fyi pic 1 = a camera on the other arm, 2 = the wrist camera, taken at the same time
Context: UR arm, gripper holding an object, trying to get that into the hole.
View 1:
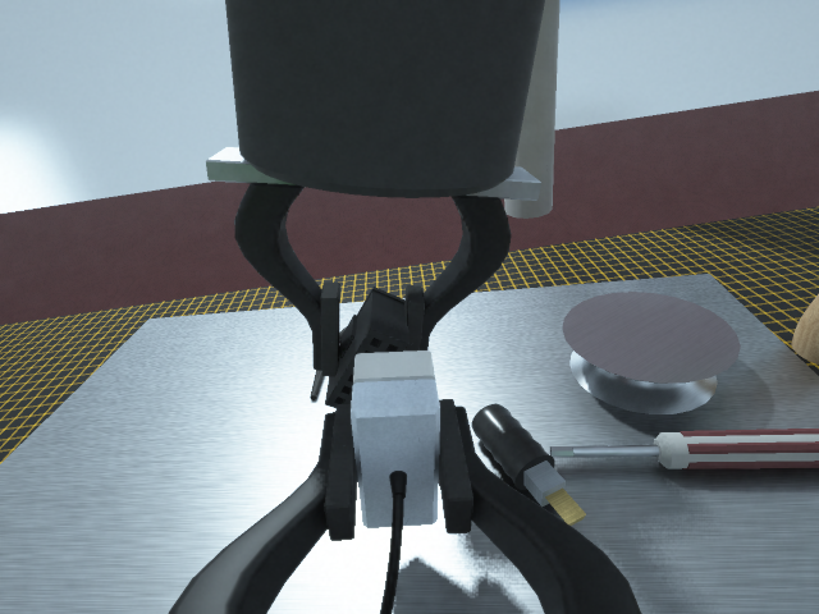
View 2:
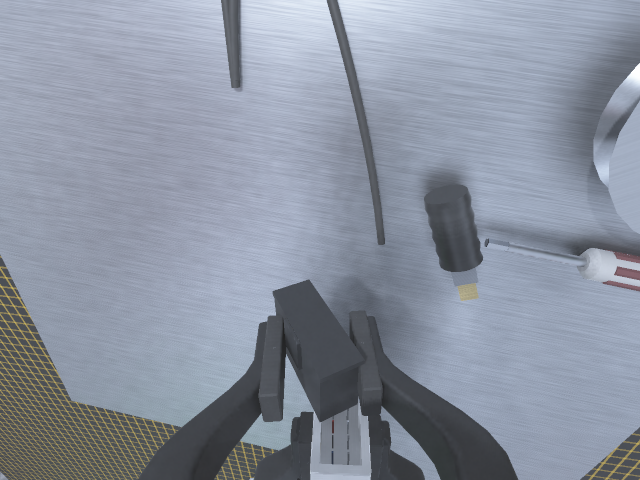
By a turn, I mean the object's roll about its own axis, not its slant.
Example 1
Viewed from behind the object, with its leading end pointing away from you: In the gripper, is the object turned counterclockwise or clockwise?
counterclockwise

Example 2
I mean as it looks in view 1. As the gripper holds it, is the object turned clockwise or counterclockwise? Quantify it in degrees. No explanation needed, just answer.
23 degrees clockwise

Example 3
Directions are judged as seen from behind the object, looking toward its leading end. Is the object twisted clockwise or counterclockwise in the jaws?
counterclockwise

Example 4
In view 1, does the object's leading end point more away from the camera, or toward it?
toward

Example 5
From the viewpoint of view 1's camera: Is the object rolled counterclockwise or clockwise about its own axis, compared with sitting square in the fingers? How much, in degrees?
23 degrees clockwise
